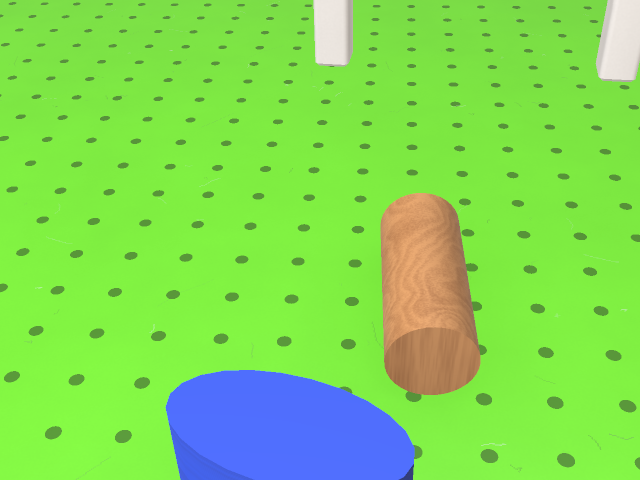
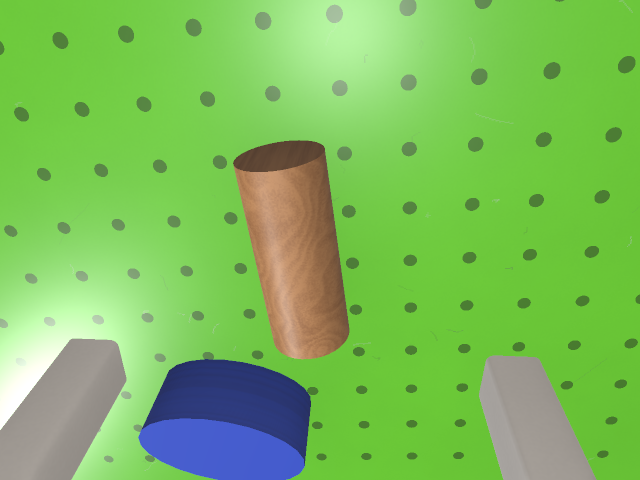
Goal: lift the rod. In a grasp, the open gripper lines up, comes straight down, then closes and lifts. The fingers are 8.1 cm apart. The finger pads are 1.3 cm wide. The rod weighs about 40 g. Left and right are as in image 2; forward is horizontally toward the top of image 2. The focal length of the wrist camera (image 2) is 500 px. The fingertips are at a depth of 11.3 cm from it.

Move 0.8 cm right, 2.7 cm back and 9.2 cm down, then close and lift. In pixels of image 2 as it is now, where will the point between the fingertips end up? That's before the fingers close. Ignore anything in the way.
[342, 261]

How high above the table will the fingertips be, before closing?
0.7 cm

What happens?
It's held firmly, and lifts cleanly.

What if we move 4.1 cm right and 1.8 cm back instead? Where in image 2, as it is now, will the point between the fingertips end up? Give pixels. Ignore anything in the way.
[472, 431]

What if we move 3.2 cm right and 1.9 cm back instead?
[431, 430]
